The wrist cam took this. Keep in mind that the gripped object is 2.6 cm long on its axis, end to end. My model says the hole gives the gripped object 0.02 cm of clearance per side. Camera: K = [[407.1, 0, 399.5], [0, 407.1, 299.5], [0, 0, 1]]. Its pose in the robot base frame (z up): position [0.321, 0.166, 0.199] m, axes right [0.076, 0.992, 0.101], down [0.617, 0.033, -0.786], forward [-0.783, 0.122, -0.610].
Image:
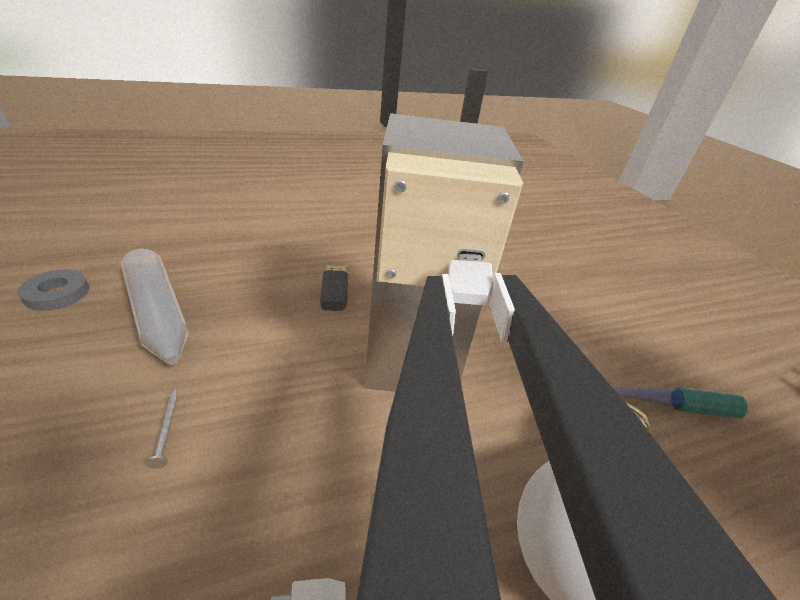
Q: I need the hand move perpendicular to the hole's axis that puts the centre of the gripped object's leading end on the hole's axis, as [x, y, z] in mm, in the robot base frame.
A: [0.0, 0.4, 0.5]
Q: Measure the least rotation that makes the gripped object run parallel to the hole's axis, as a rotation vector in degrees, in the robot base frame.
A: [0, -1, 6]
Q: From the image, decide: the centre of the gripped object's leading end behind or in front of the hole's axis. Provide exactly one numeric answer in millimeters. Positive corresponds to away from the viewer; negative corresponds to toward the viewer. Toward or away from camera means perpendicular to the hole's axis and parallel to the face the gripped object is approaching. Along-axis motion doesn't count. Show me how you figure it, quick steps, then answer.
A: Tip at [470, 256], hole at [471, 255]
Gap along the axis ≈ 0.6 mm
Pushed straight in, it lands at [469, 256]
Its miss has a component of 0.8 px away from the viewer
Scale that way ≈ 2.3 px/mm
Offset = 0.8 / 2.3 = 0.3 mm
So: 0.3
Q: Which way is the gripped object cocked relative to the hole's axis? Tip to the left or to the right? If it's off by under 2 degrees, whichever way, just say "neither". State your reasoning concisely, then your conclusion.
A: Tip at [470, 256]
20 mm back along its center line: [469, 288]
If it were straight, that would be at [475, 288]
The difference has a component of 6.3 px to the left
At about 3.07 px/mm, that's 6.3 / 3.07 = 2.1 mm
Its tail end leans asin(2.1 / 20) = 6° that way, so its tip points to the right
So: Right
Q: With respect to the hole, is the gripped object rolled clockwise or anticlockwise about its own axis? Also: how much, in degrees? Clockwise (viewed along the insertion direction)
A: 6 degrees anticlockwise
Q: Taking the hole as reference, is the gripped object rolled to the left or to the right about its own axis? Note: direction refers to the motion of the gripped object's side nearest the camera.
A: Left
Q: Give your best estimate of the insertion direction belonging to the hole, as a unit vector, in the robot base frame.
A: [-0.99, 0.12, 0.00]
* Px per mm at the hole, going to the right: 2.8
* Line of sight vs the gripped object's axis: 32 degrees
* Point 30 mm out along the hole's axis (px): [480, 305]
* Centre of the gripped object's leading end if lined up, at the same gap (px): [471, 255]
